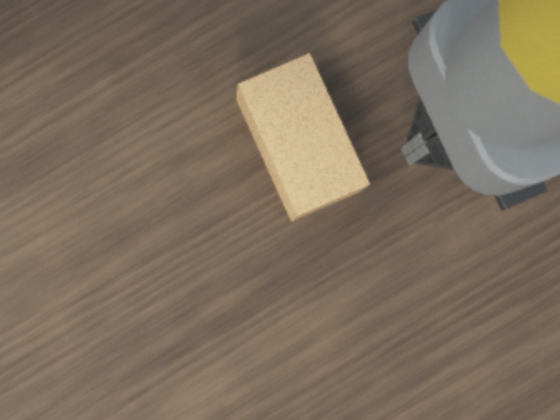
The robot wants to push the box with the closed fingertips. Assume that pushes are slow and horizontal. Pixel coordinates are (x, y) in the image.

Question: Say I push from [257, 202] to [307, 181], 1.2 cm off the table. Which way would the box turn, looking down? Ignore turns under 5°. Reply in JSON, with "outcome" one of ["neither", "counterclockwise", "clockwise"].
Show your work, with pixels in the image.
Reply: In the image, it goes mostly right.
The center of mass is at [300, 139].
The push's line passes below the center of mass.
Pushing right, below the center of mass, turns it counterclockwise.
Answer: {"outcome": "counterclockwise"}
